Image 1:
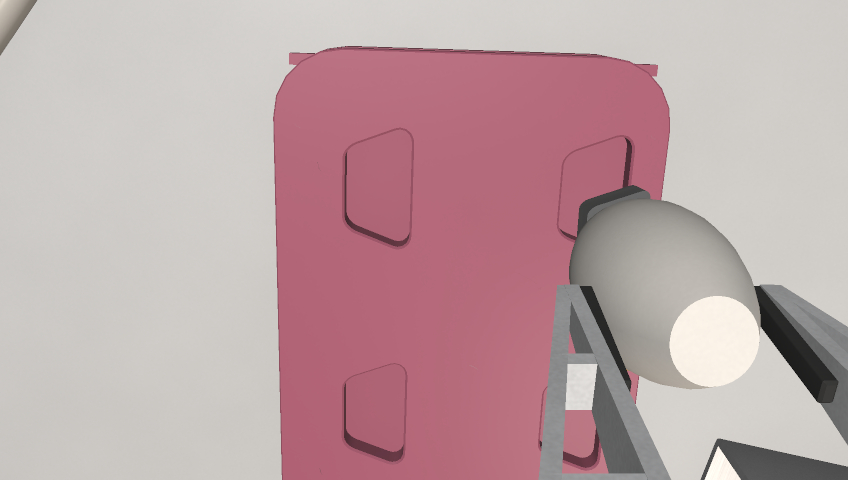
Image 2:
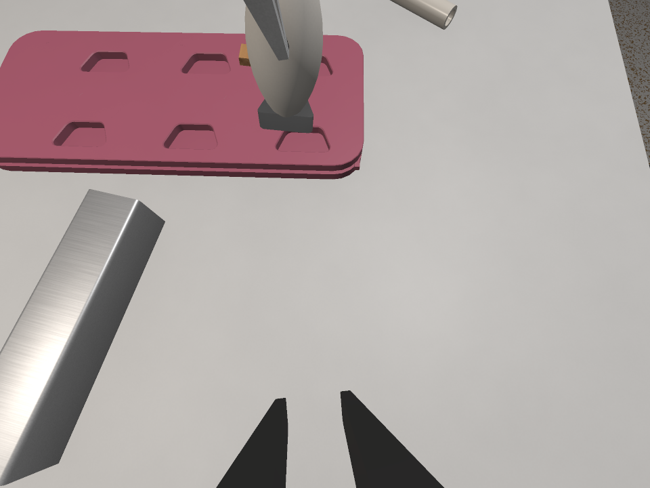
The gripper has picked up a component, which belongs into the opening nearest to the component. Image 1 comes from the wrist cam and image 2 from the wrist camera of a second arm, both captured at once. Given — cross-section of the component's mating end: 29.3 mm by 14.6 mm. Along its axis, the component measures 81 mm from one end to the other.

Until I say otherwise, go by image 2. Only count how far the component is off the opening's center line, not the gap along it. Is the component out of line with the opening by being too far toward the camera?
No
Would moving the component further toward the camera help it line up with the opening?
Yes
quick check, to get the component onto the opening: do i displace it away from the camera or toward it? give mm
toward the camera, 1 mm
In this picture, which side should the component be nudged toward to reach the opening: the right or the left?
It should be nudged toward the right.
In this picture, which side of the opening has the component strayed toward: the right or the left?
It has strayed toward the left.
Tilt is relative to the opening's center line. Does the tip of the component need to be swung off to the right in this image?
Yes.
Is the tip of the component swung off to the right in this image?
No.
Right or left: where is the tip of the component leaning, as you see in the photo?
left
